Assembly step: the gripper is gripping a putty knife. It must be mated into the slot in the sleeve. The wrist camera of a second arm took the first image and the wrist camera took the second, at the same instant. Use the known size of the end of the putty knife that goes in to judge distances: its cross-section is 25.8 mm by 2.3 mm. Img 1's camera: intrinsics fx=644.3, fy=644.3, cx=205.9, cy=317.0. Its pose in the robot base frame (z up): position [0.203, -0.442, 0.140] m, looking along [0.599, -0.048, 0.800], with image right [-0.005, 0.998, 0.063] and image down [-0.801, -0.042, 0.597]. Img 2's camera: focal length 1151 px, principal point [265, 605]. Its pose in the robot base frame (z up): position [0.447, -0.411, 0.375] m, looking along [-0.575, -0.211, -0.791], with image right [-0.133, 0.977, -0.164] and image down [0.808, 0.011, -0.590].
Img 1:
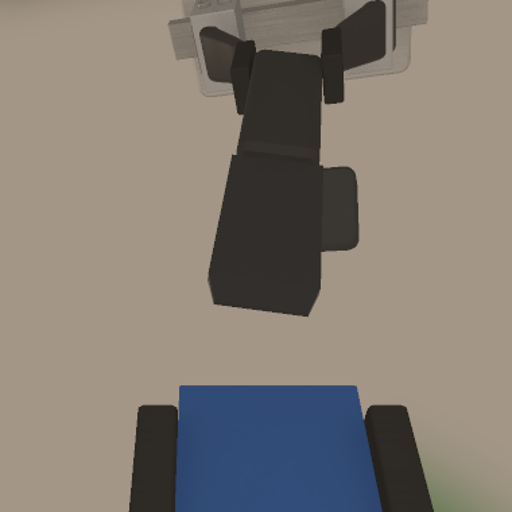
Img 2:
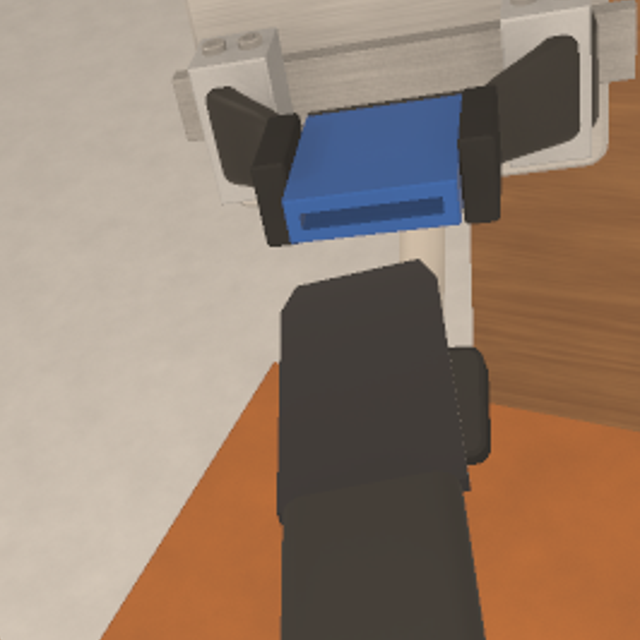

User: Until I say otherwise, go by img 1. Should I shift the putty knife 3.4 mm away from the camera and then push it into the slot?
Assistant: No. That move goes the wrong way. Swing the putty knife's tail end 8° left, pivoting on its tip. Turn it 3° clockwise, as seen from its tail end. Shift the putty knife 3.4 mm toward the camera. Then slide it straight in.
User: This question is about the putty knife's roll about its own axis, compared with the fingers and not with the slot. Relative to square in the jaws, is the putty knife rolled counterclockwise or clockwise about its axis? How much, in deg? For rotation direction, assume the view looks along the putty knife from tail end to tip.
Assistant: Counterclockwise, 15°
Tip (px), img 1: [260, 308]
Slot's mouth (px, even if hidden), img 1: [266, 398]
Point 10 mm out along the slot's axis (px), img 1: [263, 357]
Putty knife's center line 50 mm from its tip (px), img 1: [275, 179]
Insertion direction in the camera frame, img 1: [0.00, 0.72, -0.69]
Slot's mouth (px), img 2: [370, 213]
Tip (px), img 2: [357, 275]
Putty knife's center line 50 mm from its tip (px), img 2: [370, 463]
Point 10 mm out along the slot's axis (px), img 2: [365, 241]
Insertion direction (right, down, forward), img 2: [0.15, -0.73, 0.67]
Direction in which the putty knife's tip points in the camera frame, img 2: [0.02, -0.72, 0.70]
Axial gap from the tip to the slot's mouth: 26.9 mm
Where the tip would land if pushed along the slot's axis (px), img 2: [372, 196]
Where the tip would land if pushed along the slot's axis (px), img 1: [269, 409]
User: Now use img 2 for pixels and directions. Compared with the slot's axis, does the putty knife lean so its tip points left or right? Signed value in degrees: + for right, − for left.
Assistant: -7
